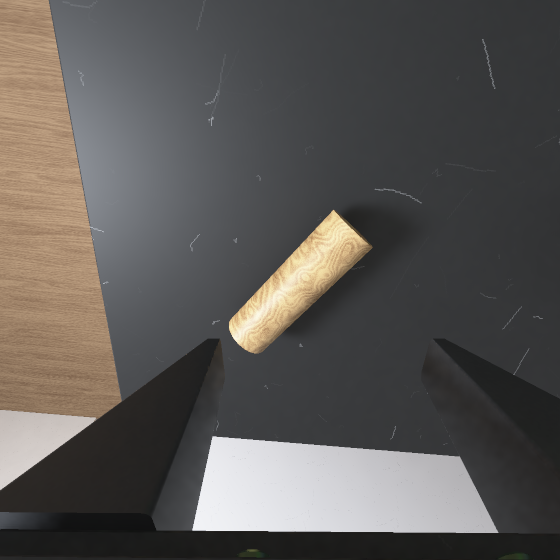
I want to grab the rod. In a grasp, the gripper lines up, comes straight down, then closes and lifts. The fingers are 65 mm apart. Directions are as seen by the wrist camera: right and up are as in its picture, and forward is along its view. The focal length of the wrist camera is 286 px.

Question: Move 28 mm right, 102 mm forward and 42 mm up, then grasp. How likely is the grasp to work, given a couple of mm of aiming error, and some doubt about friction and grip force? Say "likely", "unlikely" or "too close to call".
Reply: unlikely

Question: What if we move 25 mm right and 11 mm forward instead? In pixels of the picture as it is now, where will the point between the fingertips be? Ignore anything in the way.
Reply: [389, 350]

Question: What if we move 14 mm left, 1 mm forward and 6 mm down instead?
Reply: [281, 376]

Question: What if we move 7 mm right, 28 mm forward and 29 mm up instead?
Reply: [330, 270]

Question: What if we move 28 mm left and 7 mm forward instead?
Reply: [240, 352]

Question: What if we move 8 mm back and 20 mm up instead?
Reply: [328, 296]

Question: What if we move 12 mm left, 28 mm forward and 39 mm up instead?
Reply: [284, 248]

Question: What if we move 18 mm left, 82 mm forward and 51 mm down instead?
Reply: [272, 404]

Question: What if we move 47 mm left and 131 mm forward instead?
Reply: [237, 312]
